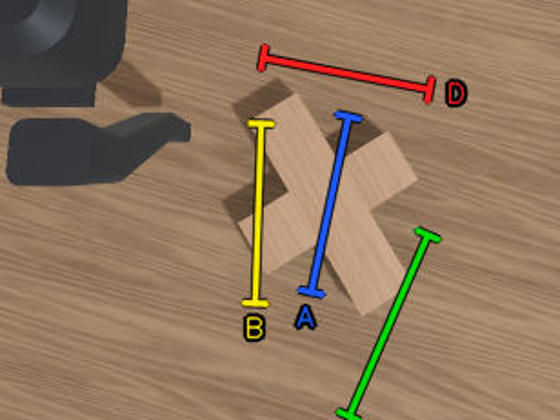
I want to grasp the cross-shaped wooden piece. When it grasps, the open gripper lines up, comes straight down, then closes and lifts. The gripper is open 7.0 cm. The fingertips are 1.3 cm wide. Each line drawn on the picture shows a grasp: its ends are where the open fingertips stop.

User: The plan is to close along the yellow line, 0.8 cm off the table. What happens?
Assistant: A finger hits the cross-shaped wooden piece on the way in.
